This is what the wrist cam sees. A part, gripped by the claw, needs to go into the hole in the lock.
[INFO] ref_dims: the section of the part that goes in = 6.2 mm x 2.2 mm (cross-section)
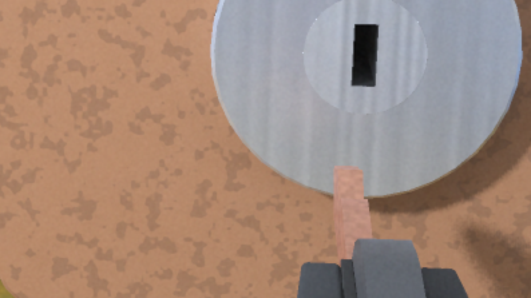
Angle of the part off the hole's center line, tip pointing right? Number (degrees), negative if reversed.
0
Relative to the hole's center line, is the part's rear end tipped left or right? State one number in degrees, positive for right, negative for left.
0
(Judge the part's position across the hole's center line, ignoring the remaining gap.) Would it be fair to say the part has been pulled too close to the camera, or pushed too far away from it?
pushed
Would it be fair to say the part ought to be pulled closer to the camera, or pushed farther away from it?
pulled
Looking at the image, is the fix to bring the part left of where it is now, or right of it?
The fix is to bring it right.
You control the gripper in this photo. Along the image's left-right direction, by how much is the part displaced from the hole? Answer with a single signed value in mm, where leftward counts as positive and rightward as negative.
+4 mm
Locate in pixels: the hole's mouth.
(364, 55)
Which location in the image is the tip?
(345, 175)
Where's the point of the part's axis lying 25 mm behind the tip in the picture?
(361, 291)
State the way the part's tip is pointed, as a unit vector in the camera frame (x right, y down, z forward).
[0.09, -0.26, 0.96]
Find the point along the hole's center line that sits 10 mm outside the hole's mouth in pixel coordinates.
(371, 83)
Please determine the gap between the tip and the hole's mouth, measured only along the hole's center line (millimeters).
9 mm
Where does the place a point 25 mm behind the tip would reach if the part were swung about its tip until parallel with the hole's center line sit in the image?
(361, 291)
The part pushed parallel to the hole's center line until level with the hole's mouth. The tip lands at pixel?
(341, 143)
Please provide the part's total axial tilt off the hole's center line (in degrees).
0°
